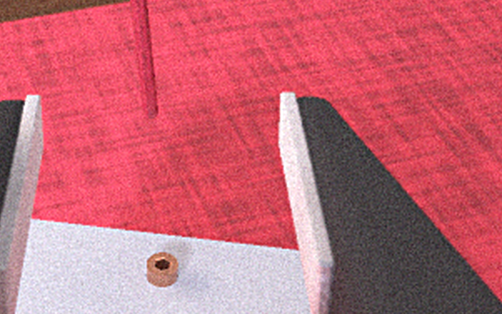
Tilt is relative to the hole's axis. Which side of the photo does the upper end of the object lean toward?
The left.
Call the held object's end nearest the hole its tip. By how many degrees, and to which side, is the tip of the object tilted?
5° to the right
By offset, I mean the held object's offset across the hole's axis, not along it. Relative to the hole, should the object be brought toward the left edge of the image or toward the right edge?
It should be brought toward the right edge.
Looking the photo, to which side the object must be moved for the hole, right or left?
Right
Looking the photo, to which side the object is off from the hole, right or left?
Left
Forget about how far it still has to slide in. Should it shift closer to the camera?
No
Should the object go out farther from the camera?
Yes
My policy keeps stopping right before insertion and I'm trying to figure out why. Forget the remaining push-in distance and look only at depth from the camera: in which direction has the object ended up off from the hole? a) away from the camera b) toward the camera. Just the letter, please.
b
